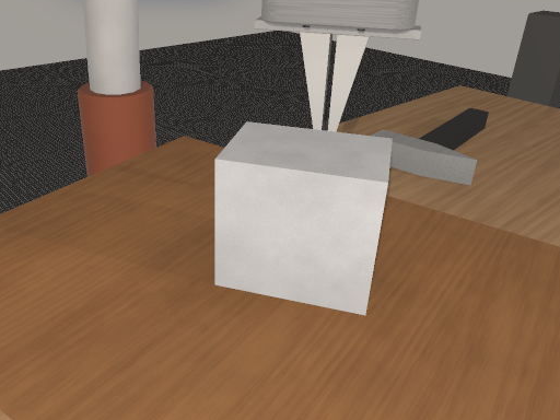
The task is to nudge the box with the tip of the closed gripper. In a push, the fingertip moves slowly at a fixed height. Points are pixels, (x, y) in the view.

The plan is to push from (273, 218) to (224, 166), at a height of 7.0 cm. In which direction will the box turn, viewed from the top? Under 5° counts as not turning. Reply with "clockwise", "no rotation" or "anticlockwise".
clockwise
